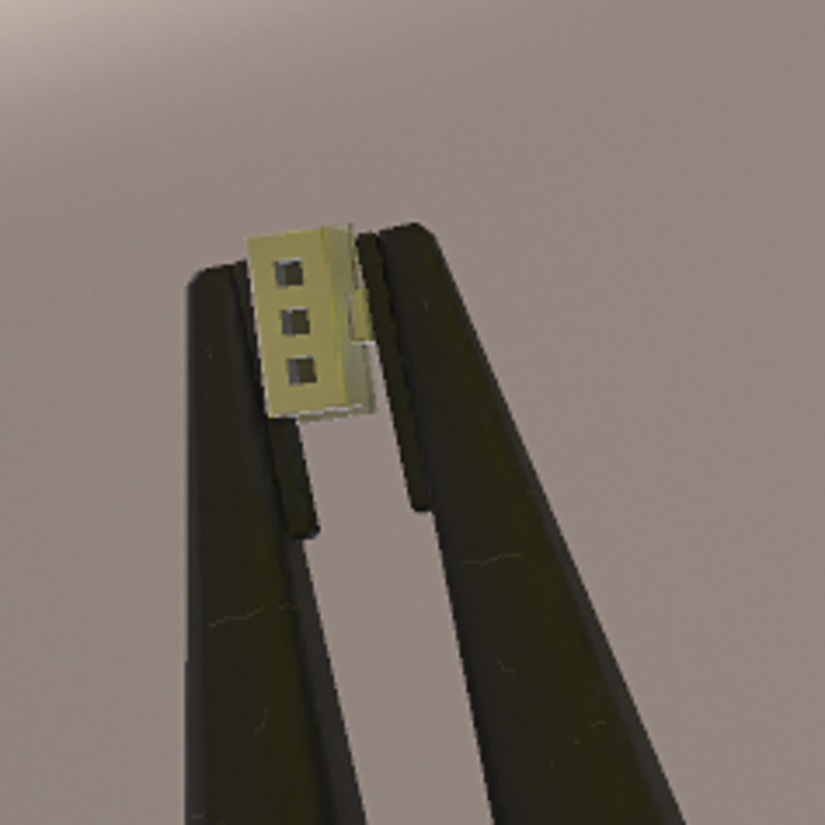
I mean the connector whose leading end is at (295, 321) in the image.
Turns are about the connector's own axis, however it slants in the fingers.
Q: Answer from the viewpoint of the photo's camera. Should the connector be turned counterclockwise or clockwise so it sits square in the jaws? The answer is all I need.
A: Counterclockwise
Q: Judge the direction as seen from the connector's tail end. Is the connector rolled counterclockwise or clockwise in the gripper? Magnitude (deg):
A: Counterclockwise, 5 degrees
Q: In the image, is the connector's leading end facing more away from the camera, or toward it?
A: Toward
